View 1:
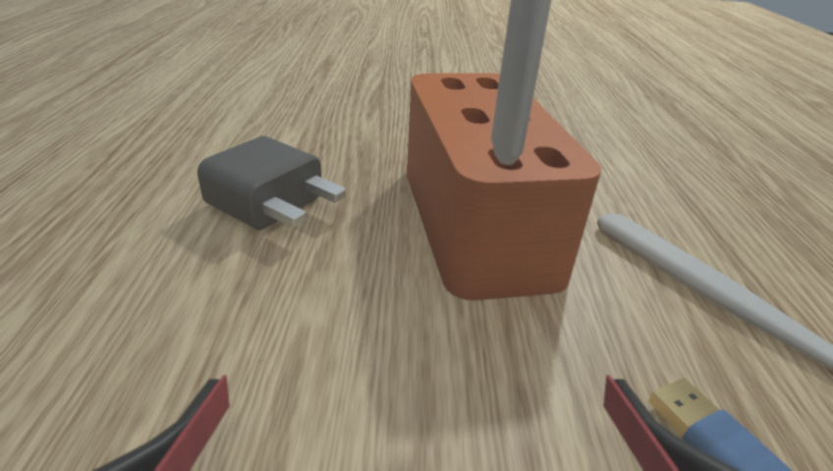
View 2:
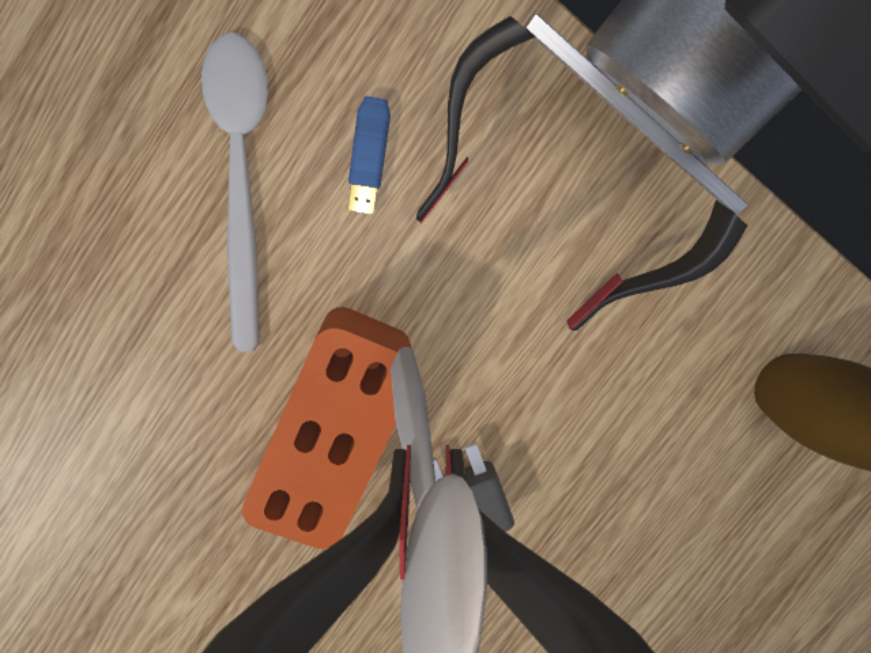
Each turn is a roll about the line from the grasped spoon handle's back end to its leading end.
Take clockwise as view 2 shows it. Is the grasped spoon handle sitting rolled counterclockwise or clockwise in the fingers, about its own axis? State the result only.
Clockwise
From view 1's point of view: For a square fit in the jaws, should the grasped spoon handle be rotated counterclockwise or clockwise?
Counterclockwise
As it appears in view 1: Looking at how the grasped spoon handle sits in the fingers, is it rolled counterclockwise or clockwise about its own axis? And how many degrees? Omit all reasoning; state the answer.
Clockwise, 25°
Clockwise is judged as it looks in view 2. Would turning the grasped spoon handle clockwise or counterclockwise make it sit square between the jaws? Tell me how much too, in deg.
Counterclockwise, 25°
